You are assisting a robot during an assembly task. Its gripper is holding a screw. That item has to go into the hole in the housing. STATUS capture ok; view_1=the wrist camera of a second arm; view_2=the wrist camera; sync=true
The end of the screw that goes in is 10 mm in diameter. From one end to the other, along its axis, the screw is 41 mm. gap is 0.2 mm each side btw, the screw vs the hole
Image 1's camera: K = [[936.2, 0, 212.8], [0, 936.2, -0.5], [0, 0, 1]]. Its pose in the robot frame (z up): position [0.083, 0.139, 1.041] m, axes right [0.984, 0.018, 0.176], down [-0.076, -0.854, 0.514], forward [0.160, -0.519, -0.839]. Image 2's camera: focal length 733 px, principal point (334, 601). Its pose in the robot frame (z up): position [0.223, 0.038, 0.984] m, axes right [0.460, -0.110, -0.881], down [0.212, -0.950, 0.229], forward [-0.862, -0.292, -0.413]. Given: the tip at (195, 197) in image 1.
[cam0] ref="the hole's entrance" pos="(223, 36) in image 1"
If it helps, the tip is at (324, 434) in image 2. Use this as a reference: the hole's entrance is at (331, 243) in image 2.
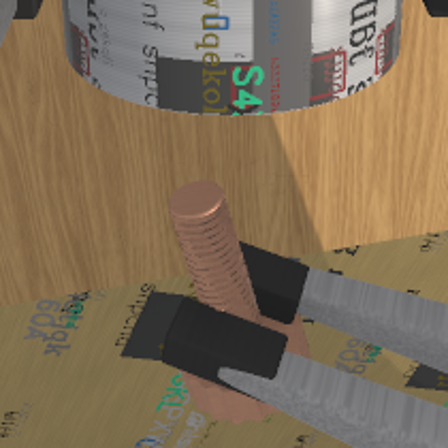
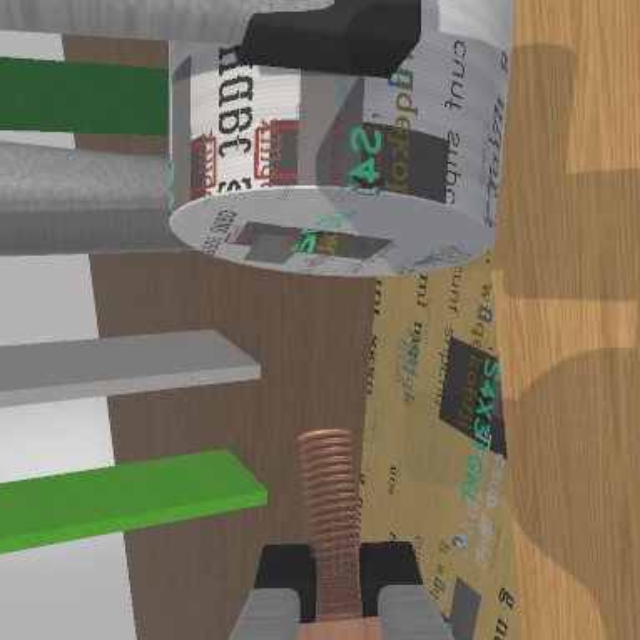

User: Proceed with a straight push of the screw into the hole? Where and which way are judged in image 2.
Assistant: Not yet. Swing the screw's rear end 8 deg left and 11 deg farther from the camera, pivoting on its tip. Shift the screw 5.2 mm closer to the camera. Then slide it straight in.
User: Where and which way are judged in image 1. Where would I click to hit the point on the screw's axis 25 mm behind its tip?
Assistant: (229, 306)
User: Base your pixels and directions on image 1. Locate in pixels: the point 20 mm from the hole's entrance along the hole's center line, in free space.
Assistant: (224, 149)
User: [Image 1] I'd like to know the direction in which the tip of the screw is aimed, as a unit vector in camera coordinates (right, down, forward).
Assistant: [-0.24, -0.87, -0.43]
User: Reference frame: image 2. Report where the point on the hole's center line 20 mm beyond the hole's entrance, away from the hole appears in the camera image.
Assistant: (326, 372)
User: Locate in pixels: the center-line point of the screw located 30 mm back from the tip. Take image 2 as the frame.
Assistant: (340, 601)
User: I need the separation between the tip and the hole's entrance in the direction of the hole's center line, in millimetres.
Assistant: 30.2 mm
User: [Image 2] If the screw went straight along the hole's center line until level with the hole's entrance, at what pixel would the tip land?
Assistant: (331, 251)
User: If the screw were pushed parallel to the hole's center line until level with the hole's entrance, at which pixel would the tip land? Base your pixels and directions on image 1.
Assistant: (191, 33)
